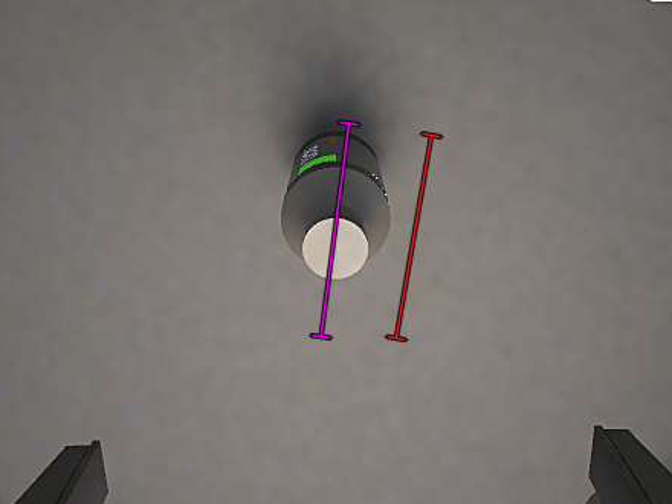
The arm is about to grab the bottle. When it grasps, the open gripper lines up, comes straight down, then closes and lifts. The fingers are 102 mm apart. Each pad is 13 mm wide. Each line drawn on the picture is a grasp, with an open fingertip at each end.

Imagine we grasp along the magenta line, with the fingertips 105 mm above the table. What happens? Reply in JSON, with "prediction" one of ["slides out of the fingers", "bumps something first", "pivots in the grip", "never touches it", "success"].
{"prediction": "success"}
